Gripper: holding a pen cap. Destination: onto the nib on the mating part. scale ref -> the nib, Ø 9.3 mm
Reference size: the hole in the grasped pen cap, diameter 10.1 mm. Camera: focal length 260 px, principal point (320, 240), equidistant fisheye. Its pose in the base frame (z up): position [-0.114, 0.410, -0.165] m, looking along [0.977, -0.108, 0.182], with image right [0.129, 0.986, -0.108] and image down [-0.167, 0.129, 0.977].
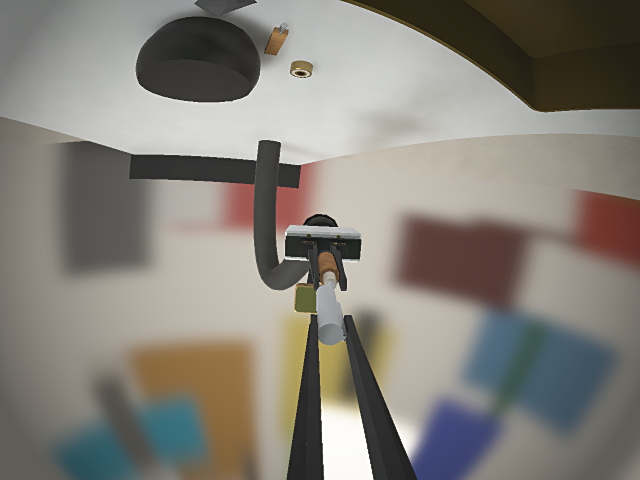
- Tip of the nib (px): (331, 289)
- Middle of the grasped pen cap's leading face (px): (325, 293)
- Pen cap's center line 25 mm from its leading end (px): (327, 310)
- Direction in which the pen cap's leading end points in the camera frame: [-0.02, -0.18, 0.98]
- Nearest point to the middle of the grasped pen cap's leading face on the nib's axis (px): (331, 289)

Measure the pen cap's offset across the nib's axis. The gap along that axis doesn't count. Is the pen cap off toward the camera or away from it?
away

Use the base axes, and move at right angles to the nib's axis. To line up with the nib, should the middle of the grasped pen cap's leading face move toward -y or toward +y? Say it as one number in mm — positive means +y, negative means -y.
3.6

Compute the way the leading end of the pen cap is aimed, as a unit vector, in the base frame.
[0.99, -0.15, 0.00]

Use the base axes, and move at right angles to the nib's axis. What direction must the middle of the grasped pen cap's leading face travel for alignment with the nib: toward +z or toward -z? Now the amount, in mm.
2.9 mm -z

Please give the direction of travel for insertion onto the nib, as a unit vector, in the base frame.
[0.99, -0.16, 0.01]
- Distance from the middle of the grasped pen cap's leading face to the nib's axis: 4.6 mm
